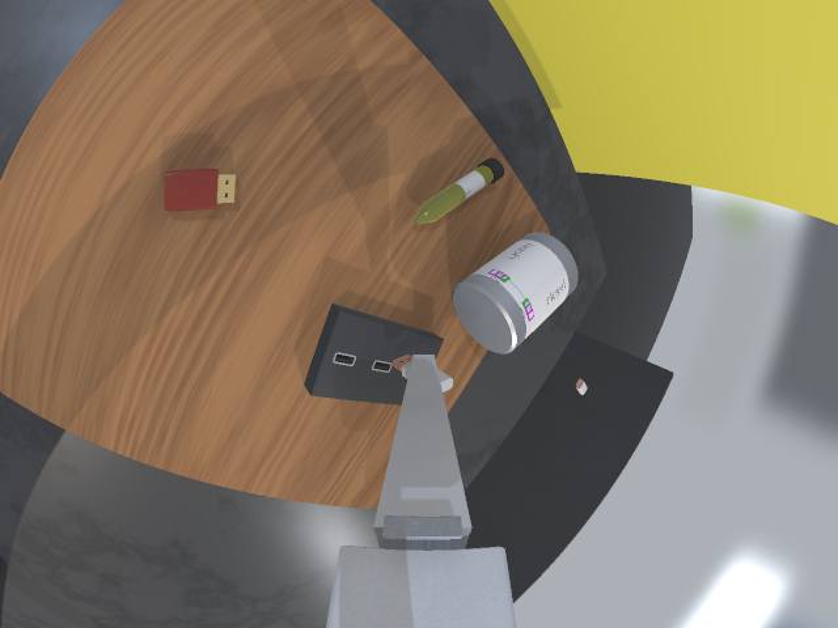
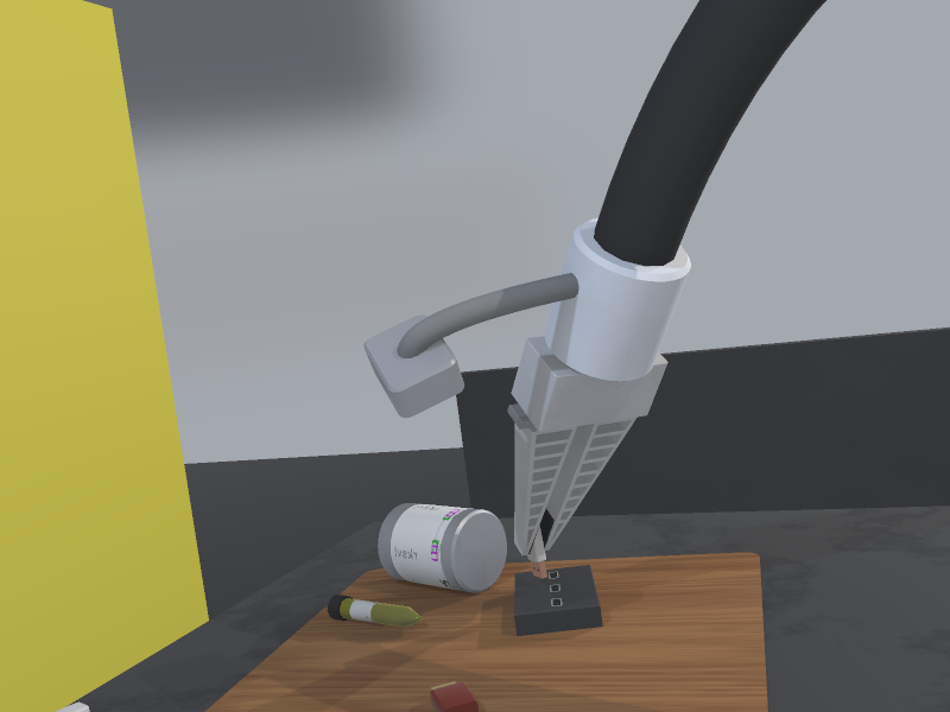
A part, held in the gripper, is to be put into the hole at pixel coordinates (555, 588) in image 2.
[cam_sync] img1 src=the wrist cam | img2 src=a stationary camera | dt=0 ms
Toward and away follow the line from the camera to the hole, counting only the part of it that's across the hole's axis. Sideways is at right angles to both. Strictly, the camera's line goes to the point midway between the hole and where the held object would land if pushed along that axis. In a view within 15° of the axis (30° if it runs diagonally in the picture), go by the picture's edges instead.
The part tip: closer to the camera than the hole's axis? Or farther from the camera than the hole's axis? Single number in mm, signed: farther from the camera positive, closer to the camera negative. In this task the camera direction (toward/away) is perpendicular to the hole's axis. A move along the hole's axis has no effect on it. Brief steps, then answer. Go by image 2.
Image 2: tip at [540, 576], hole at [555, 588]
Image 1: tip at [400, 360], hole at [382, 366]
Let g be the gap along the axis, d the offset away from image 2's camera, and s the offset to the right in image 2
s ≈ -8.9 mm
In image 2 it looks 9.0 mm out along the axis: 0.95 g + 0.32 d = 9.0
In image 1 it looks 6.1 mm out along the axis: 0.64 g + 0.69 d + 0.33 s = 6.1
Solving: g = 7.4 mm, d = 6.3 mm
Final answer: 6.3
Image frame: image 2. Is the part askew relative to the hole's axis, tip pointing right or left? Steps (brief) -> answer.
Tip at [540, 576]
20 mm back along its center line: [535, 548]
If it were straight, that would be at [536, 548]
The difference has a component of 1.7 px left
At about 1.46 px/mm, that's 1.7 / 1.46 = 1.2 mm
Its rear end leans asin(1.2 / 20) = 3° that way, so its tip points right
Final answer: Right
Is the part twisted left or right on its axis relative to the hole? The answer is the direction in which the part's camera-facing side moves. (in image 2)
Right
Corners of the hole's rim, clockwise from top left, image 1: [375, 361], [391, 364], [388, 371], [373, 368]
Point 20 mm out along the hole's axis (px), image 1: [398, 380]
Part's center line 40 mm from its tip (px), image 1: [440, 385]
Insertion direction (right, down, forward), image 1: [-0.57, -0.30, 0.77]
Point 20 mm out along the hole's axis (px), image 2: [551, 559]
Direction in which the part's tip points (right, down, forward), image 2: [0.19, 0.98, 0.08]
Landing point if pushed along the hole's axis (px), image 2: [541, 586]
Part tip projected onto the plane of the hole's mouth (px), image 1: [394, 355]
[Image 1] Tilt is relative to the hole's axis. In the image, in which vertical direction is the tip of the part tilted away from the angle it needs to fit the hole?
Down
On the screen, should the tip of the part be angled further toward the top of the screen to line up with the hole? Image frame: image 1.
Yes
